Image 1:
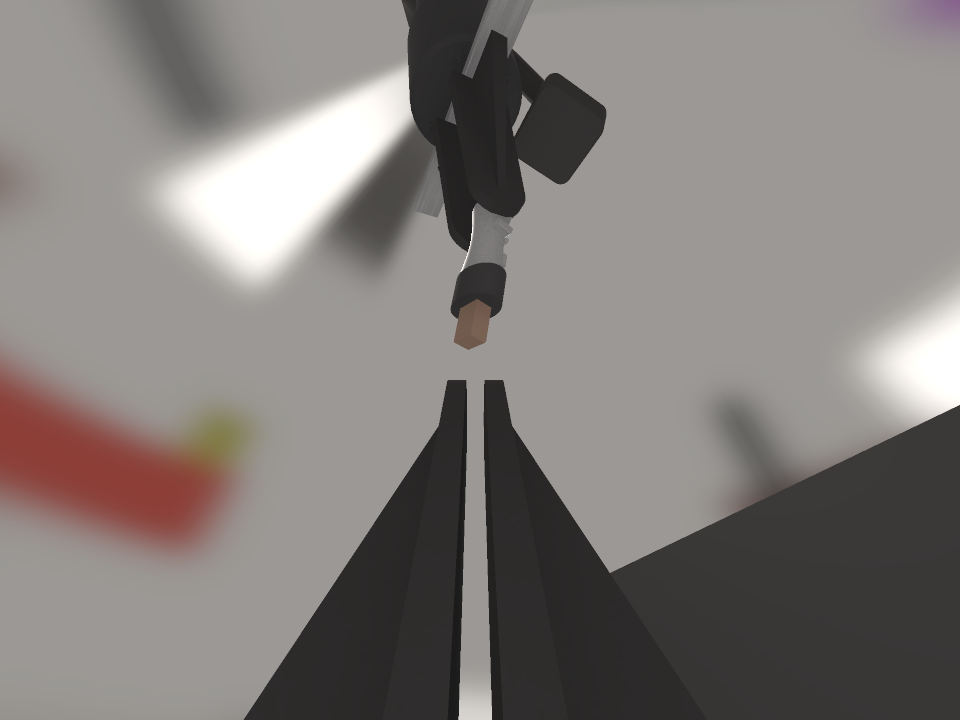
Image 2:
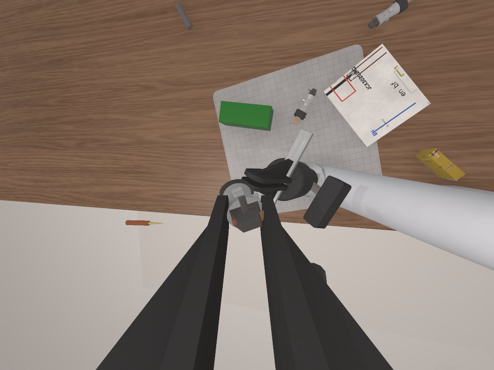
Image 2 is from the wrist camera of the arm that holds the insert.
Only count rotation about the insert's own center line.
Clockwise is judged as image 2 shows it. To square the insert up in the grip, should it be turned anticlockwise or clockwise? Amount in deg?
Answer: clockwise, 17°

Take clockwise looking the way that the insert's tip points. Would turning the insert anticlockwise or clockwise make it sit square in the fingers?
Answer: clockwise

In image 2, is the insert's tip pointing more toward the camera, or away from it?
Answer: away
